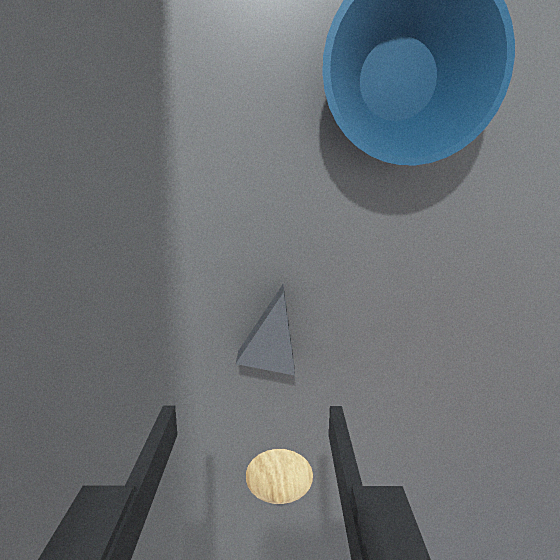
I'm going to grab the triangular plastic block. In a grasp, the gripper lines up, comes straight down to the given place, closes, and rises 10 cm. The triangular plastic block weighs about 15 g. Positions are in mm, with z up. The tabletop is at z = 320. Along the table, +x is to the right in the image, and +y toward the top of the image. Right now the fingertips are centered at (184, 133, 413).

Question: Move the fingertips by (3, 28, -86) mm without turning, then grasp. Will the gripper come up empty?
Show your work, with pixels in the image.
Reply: Open fingertips: (214, 288) and (318, 288)
Their height above the table: 7 mm
Way in: clear.
The fingers overlap it by 11 mm from their tips.
Width at the pads: 4 mm
Once gripped, the pads press on it about 20° from head-on.
Weight: about 15 g
Center of mass: (271, 338), 29 mm horizontally from the middle of where it's gripped
The pads can hold that.
Answer: No

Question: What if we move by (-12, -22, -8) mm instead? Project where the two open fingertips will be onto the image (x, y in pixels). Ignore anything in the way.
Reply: (158, 450) and (298, 451)

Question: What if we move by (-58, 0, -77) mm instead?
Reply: (112, 338) and (216, 338)
